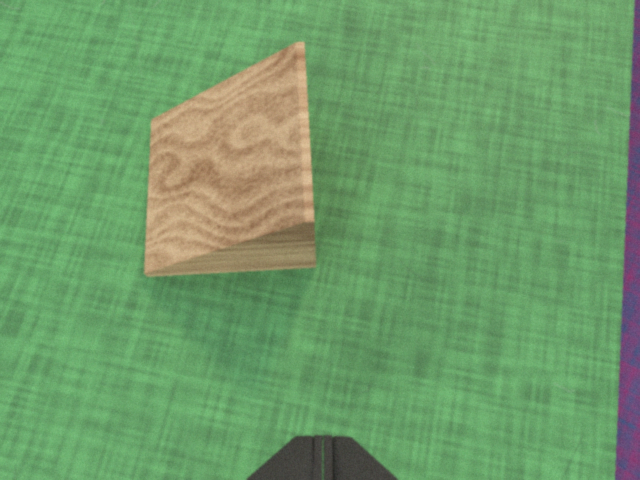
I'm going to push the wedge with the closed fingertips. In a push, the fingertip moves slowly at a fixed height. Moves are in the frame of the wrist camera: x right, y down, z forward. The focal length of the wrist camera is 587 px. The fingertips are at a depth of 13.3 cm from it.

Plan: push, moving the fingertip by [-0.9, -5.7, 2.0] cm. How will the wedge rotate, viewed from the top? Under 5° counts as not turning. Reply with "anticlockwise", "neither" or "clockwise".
anticlockwise

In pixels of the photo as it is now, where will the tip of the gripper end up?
[287, 196]
